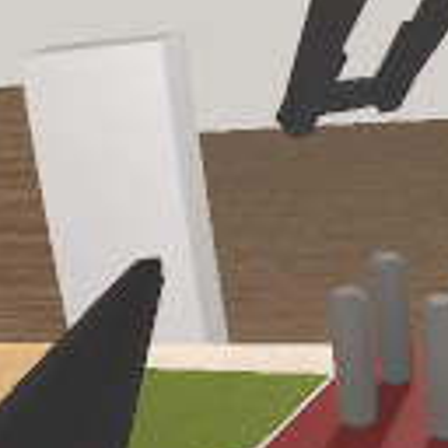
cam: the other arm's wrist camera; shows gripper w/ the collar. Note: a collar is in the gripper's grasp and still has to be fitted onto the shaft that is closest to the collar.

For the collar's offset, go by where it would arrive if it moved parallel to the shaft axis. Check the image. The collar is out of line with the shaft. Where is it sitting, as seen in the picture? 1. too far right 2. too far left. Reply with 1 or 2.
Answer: 1
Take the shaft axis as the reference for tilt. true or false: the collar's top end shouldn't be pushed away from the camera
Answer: true
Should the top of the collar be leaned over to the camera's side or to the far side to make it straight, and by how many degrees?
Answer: To the camera's side, 5 degrees.
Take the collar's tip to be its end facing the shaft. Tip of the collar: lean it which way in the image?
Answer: Left
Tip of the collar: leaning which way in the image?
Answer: Right
